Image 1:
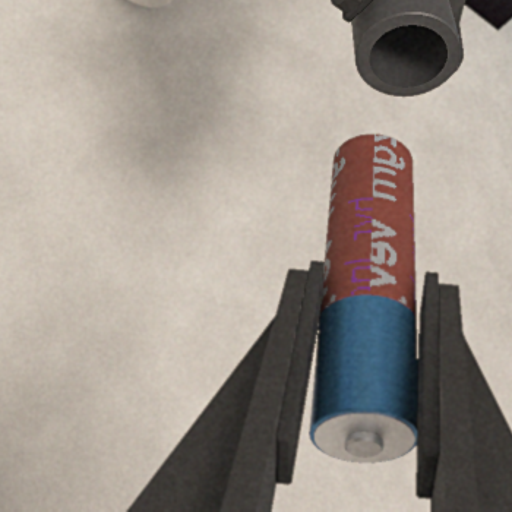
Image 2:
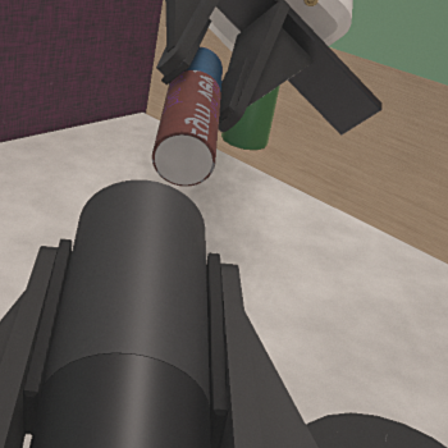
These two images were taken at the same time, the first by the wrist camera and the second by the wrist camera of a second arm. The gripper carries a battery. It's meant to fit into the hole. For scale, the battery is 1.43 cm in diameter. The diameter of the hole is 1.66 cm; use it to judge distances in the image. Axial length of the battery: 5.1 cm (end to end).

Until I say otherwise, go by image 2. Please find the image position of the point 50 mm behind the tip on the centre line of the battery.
(197, 68)

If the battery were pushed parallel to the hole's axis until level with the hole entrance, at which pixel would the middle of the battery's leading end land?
(181, 259)

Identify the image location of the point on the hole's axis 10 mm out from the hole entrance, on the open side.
(145, 193)

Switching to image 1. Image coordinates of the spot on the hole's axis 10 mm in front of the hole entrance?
(414, 87)

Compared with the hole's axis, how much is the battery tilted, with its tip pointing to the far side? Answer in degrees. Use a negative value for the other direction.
1

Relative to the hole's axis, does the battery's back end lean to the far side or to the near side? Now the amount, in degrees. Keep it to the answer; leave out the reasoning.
near side, 1°

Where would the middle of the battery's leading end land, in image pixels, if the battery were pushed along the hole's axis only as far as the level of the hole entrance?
(361, 57)

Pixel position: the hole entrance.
(408, 57)

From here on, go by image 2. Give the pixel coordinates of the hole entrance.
(141, 229)

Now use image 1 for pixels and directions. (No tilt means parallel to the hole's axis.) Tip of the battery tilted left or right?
Right

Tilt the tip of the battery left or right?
Left

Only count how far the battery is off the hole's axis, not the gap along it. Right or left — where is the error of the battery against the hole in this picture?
Left

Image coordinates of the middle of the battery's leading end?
(373, 161)

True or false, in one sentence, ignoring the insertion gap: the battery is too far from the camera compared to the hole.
False, it is not too far from the camera.

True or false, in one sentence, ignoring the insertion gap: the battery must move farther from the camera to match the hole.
True, it must move farther from the camera.

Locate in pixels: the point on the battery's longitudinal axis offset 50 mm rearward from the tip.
(364, 439)

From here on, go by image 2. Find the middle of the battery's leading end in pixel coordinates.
(183, 160)

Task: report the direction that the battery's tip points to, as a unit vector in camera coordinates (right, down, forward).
[-0.12, 0.42, -0.90]

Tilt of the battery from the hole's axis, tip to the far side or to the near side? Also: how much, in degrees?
near side, 4°

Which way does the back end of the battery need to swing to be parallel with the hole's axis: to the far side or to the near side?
near side
